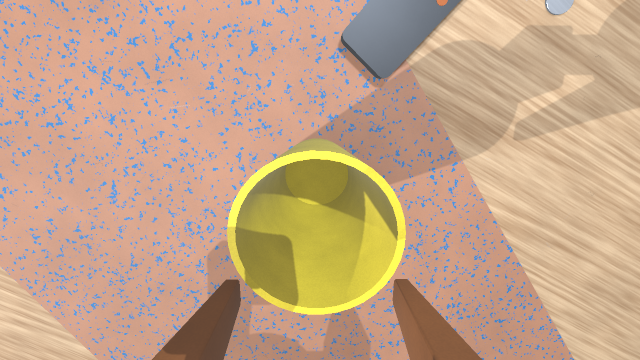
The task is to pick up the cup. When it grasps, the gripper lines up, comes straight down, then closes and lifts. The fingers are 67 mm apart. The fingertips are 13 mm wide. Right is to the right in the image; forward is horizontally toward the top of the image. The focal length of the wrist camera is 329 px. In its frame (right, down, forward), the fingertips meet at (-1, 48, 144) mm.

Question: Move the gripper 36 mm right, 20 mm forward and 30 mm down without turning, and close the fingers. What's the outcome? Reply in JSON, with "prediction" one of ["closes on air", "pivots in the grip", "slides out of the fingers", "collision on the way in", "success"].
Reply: {"prediction": "success"}

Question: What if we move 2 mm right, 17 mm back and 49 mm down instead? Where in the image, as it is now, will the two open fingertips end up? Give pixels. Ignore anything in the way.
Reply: (264, 267) and (376, 267)

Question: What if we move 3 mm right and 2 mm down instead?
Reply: (249, 287) and (399, 287)
